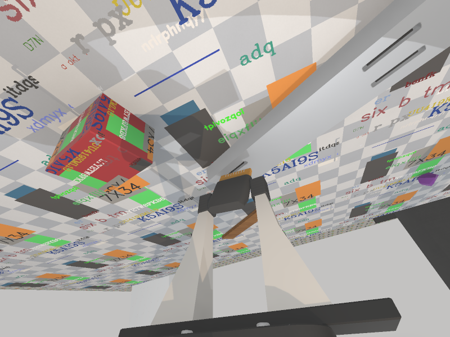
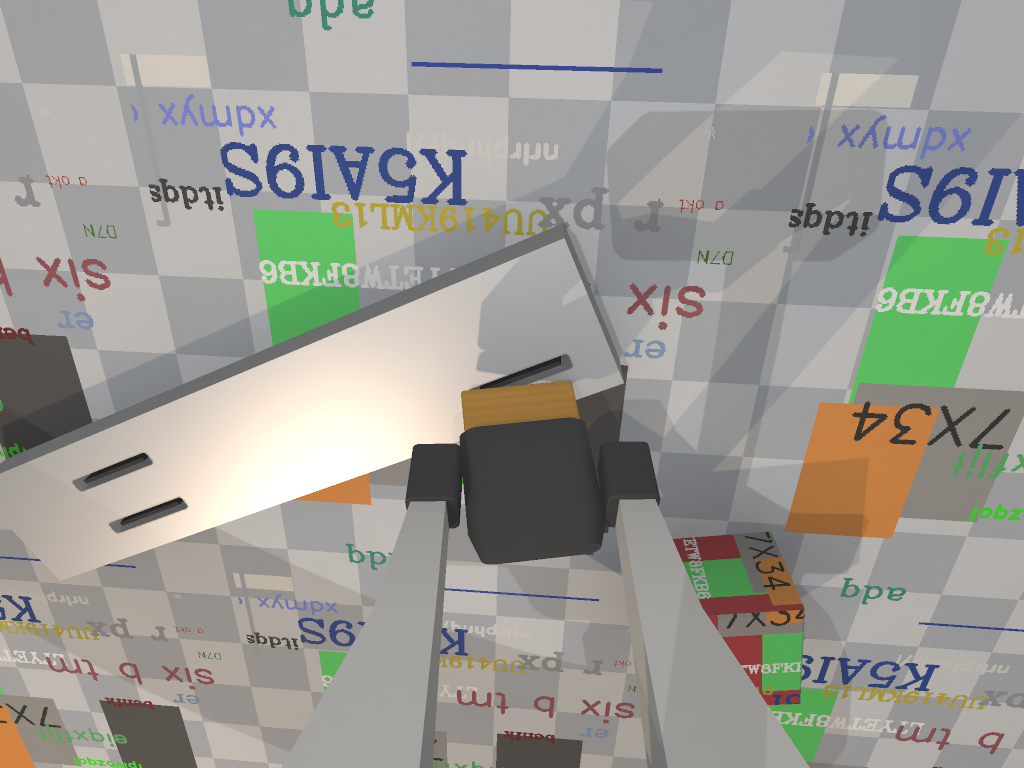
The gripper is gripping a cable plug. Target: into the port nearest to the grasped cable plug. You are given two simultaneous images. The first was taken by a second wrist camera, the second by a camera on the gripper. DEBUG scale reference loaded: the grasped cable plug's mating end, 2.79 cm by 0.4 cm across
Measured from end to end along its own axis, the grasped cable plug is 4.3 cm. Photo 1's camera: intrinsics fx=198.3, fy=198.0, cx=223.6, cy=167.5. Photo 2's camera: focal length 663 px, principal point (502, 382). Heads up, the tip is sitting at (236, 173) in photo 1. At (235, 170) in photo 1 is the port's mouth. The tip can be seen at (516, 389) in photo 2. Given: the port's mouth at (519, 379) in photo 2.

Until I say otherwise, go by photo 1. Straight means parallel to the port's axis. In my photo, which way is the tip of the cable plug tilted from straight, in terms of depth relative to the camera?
Away from the camera
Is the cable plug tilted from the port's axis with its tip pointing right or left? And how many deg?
Right, 17 degrees
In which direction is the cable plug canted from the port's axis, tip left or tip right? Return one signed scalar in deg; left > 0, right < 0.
-17
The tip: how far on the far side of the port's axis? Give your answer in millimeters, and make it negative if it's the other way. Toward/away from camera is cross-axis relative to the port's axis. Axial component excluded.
-0.9
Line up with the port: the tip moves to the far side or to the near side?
Far side
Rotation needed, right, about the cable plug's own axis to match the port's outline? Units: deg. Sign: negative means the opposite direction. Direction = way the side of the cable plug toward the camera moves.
-24
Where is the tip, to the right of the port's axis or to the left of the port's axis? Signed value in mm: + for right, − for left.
0.2
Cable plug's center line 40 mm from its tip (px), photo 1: (226, 205)
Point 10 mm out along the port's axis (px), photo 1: (237, 180)
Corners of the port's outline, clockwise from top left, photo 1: (222, 178), (244, 160), (248, 162), (226, 179)
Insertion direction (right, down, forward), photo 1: [-0.17, -0.79, 0.59]
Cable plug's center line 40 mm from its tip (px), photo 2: (539, 542)
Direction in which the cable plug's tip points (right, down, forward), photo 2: [-0.11, -0.82, 0.56]
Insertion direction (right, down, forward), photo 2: [0.07, -0.46, 0.89]
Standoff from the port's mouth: 4.2 mm
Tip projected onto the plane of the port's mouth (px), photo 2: (517, 381)
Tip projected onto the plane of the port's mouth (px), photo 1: (235, 169)
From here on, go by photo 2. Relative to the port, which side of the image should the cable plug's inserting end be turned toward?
Right
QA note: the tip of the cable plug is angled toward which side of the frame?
Left
